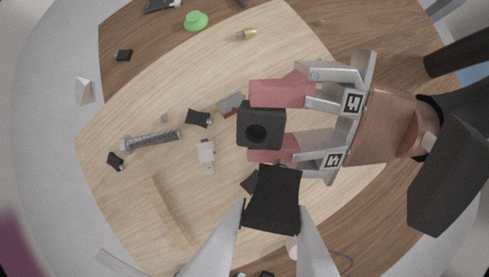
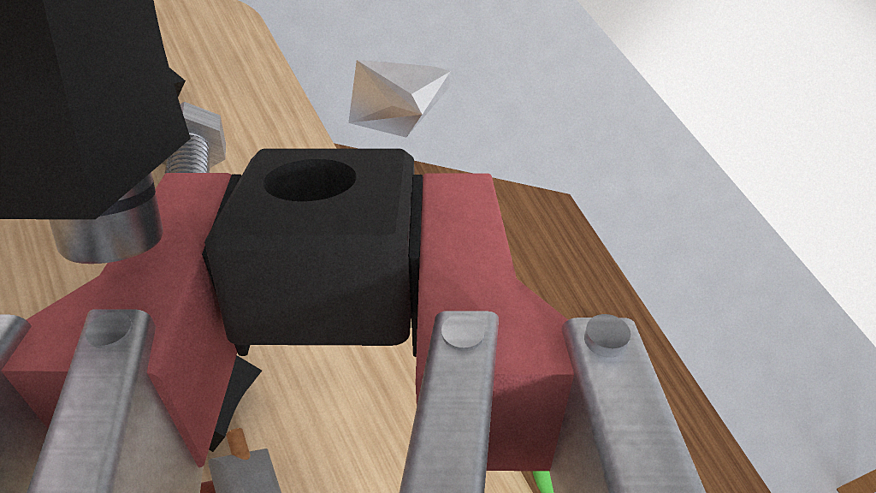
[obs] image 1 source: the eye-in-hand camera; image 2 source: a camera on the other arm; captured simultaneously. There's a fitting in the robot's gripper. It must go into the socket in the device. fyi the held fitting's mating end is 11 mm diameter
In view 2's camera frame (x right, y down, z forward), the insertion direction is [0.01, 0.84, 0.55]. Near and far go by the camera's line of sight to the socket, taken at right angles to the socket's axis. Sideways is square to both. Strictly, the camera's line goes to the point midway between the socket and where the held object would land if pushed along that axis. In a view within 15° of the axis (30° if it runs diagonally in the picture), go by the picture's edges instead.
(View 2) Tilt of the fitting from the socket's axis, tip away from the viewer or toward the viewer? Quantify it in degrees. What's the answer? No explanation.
Toward, 6 degrees
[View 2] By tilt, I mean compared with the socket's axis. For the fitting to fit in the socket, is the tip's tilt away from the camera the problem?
No
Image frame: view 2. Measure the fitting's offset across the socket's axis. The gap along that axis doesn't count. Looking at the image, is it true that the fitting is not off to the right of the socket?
Yes
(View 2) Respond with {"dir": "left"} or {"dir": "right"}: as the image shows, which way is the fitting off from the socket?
{"dir": "left"}
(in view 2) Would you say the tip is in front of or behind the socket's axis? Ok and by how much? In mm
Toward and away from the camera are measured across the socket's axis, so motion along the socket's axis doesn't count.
In front, 9.0 mm
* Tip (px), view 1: (281, 165)
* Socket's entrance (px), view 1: (255, 134)
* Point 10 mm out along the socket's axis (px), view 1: (253, 144)
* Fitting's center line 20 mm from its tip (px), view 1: (277, 189)
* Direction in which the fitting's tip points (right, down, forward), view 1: [0.26, -0.49, 0.83]
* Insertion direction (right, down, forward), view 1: [0.15, -0.51, 0.85]
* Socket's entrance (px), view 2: (310, 178)
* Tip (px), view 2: (112, 242)
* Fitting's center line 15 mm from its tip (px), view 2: (81, 111)
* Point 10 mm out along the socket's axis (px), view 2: (301, 108)
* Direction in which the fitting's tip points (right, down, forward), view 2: [0.00, 0.90, 0.44]
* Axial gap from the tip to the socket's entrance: 0.8 mm
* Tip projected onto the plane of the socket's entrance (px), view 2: (114, 248)
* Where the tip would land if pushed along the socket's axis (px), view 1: (281, 164)
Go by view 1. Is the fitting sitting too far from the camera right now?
Yes
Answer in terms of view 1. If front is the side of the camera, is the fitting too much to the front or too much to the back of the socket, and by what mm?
Too much to the back, 20.8 mm.
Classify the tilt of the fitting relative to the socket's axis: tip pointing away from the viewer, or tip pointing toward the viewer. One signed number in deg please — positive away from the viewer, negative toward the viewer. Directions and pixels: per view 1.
1
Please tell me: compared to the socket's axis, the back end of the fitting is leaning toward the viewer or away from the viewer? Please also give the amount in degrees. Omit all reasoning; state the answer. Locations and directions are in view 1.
Toward, 1 degree
